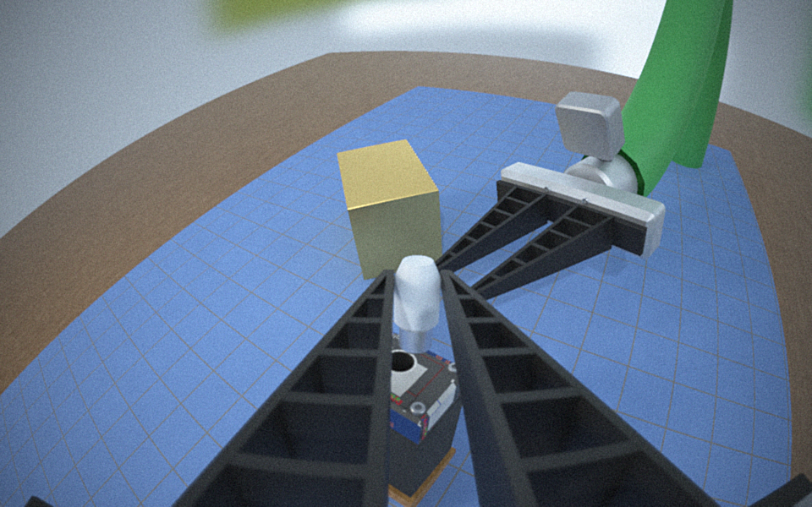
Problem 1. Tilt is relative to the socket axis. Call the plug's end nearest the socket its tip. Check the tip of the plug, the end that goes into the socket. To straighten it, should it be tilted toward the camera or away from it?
Away from it
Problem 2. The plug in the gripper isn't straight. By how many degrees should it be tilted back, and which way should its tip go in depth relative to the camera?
10°, tip away from the camera
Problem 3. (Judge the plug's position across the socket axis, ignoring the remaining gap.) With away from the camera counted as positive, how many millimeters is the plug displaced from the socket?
-9.8 mm
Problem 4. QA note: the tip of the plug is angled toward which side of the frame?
Right
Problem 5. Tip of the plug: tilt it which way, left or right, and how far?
3° to the left
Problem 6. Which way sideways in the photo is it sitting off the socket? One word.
right
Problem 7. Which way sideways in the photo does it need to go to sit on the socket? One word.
left
